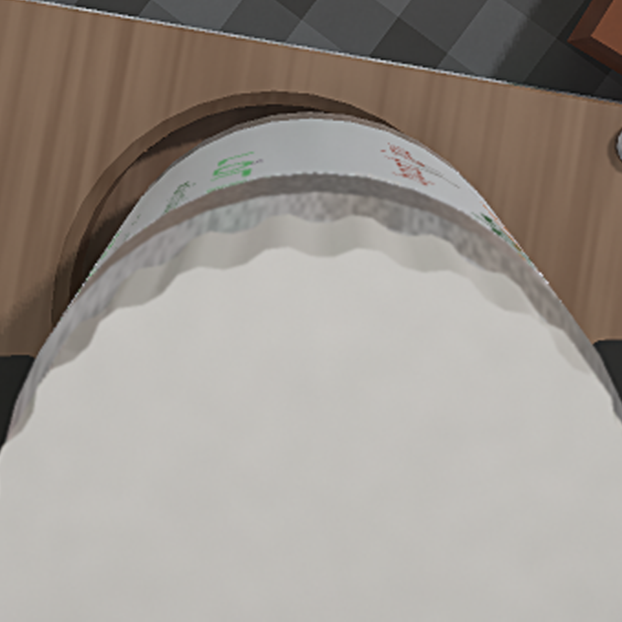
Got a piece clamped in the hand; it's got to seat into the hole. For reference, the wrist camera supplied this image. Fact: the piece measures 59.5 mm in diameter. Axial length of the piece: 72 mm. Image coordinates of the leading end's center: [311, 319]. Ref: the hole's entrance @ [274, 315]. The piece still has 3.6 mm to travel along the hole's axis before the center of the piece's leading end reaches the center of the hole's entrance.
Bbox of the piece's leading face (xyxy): [116, 124, 507, 512]
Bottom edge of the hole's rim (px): [274, 532]
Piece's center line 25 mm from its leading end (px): [313, 383]
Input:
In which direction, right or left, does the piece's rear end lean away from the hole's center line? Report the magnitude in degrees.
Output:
0°
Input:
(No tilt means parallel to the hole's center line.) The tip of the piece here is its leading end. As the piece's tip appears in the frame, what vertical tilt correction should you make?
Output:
Tip tilted down
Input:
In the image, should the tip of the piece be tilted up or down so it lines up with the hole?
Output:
down
